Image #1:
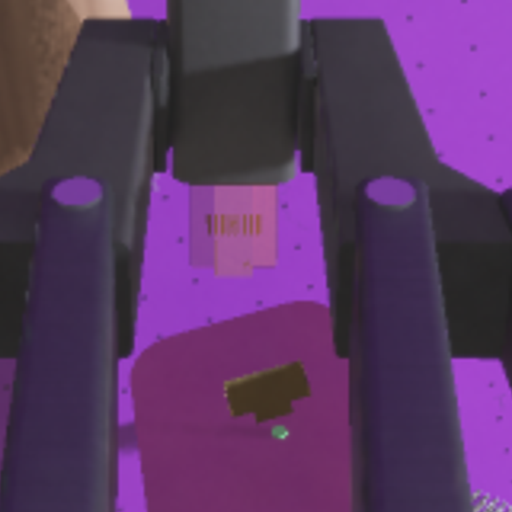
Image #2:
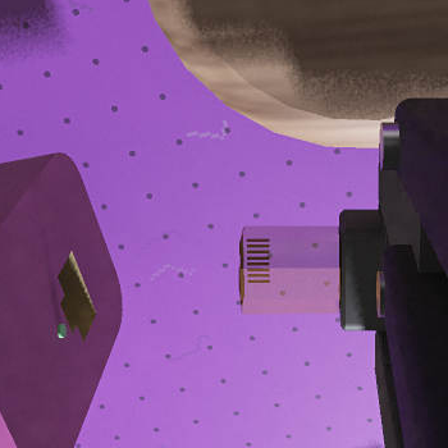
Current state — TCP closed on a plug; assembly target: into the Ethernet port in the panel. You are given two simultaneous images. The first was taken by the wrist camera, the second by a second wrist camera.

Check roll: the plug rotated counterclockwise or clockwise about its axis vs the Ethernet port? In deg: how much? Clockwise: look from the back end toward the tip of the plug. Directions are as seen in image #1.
clockwise, 9.9°
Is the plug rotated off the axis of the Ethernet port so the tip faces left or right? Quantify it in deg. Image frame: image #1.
left, 11.7°
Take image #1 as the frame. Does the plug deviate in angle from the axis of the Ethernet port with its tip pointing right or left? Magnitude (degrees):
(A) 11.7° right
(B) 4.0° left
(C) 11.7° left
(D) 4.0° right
C
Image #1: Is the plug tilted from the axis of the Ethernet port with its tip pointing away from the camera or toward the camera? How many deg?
toward, 1.0°
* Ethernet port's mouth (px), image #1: (267,388)
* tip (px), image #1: (233,252)
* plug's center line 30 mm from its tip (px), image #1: (233,62)
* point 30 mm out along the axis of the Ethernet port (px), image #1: (226,231)
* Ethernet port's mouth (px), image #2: (77,296)
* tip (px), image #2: (242,269)
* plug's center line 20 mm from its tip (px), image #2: (372,268)
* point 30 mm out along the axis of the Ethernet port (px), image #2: (265,264)
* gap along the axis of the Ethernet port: 26.2 mm
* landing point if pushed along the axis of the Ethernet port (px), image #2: (78,297)
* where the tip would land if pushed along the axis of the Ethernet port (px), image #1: (268,388)
